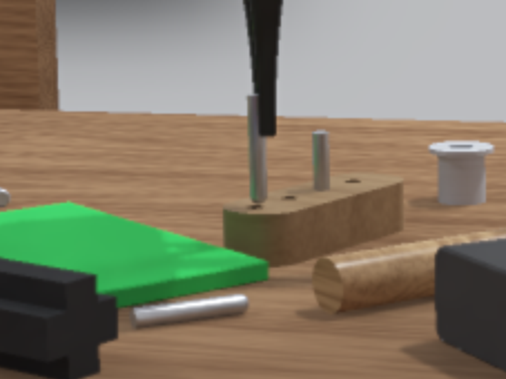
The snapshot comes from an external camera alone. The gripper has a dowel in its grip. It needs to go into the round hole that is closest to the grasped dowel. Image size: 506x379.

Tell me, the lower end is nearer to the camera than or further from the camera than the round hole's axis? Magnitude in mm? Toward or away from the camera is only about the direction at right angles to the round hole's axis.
Unclear from this view: probably between 7.0 mm nearer and 10.0 mm further. I'd look again from closer, or from another side.
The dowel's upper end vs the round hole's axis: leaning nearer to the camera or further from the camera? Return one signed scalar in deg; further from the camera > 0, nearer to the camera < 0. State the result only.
4
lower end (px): [259, 203]
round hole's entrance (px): [255, 207]
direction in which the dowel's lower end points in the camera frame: [0.03, 1.00, 0.02]
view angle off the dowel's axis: 83°
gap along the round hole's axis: 1.3 mm
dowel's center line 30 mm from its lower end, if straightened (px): [256, 115]
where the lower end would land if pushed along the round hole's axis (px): [259, 207]
